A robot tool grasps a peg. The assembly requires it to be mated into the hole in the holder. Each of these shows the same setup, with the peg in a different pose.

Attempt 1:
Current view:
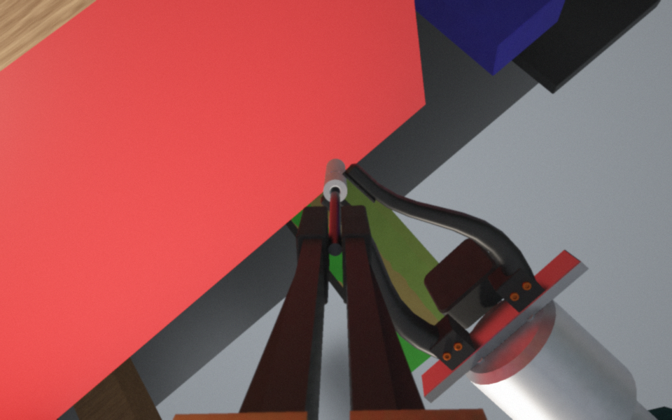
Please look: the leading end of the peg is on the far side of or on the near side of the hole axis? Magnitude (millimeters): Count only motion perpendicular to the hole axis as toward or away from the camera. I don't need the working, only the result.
0.1 mm to the far side
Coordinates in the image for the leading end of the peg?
(335, 196)
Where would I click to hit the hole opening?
(335, 191)
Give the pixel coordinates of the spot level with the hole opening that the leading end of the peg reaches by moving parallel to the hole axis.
(335, 191)

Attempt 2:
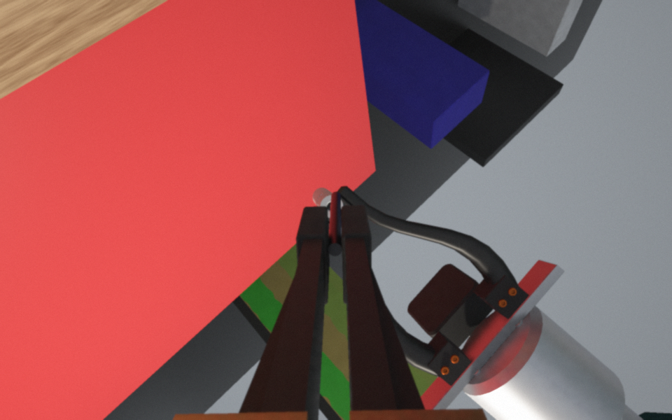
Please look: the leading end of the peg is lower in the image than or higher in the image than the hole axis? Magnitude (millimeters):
6.7 mm higher
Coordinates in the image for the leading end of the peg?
(335, 196)
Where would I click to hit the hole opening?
(331, 206)
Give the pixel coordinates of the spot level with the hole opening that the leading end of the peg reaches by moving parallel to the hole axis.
(331, 193)

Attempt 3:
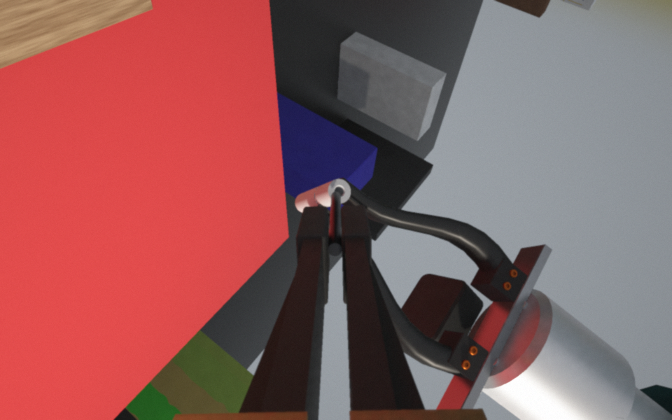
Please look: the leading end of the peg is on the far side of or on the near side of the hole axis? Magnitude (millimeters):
3.6 mm to the near side
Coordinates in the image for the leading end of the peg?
(335, 196)
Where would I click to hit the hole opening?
(339, 191)
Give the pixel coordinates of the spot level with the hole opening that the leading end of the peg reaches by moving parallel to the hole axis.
(333, 196)

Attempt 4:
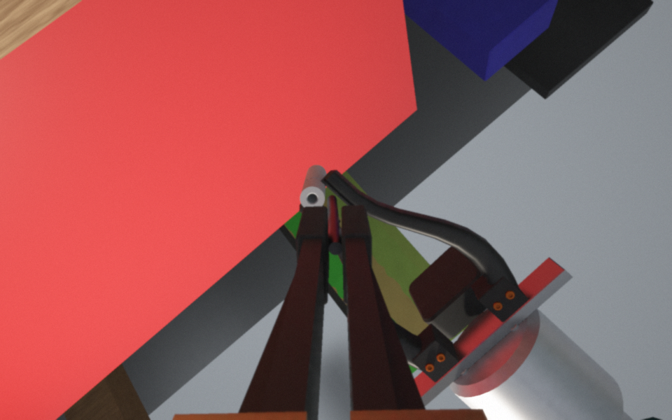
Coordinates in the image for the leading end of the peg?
(332, 199)
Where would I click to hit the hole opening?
(312, 198)
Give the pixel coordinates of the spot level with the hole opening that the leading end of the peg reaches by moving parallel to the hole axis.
(332, 198)

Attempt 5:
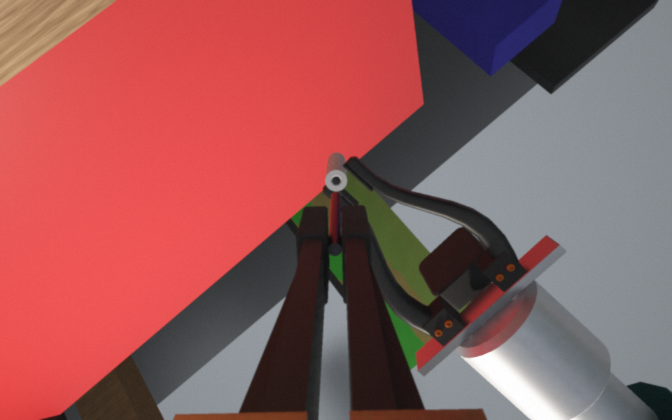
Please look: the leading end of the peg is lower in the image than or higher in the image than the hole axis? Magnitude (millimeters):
0.0 mm
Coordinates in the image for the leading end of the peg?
(335, 196)
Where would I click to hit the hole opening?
(336, 180)
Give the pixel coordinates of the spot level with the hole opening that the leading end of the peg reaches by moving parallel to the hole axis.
(336, 180)

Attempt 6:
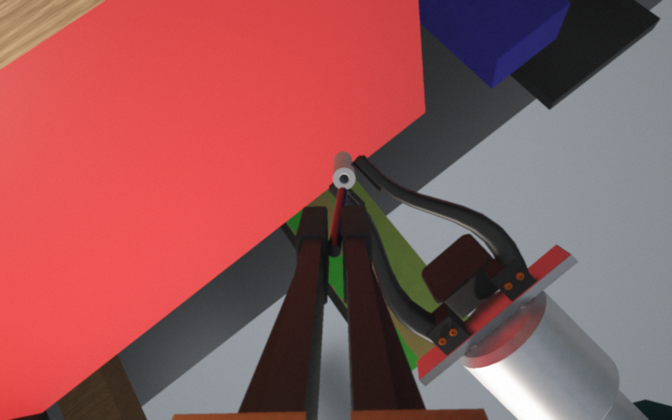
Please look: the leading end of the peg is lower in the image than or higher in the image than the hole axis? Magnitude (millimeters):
1.0 mm lower
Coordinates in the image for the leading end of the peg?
(342, 191)
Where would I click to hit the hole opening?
(344, 178)
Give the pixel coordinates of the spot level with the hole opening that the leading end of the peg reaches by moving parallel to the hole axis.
(342, 180)

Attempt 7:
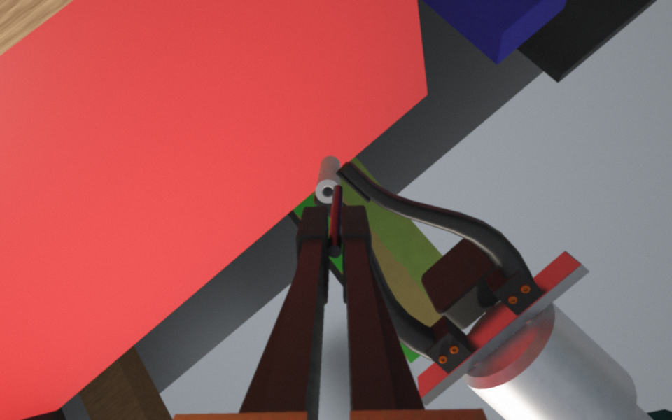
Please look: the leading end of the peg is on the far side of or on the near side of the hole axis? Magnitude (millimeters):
1.9 mm to the near side
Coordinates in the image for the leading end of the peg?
(337, 189)
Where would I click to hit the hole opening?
(327, 191)
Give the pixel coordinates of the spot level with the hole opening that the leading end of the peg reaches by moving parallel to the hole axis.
(337, 188)

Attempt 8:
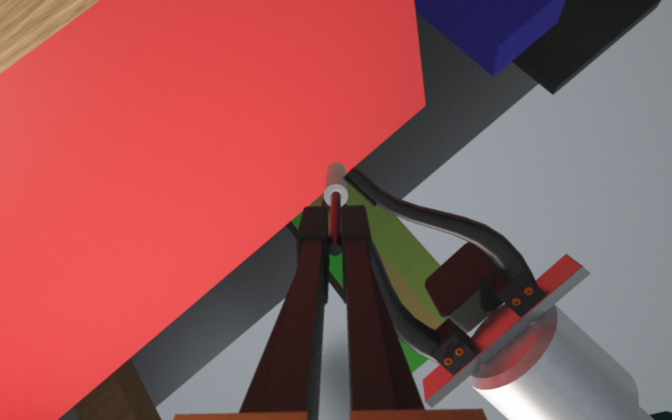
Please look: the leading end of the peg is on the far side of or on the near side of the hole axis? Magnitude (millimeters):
1.7 mm to the near side
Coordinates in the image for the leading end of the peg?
(335, 196)
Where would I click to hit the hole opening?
(335, 195)
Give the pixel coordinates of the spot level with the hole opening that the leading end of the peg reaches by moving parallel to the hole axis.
(335, 192)
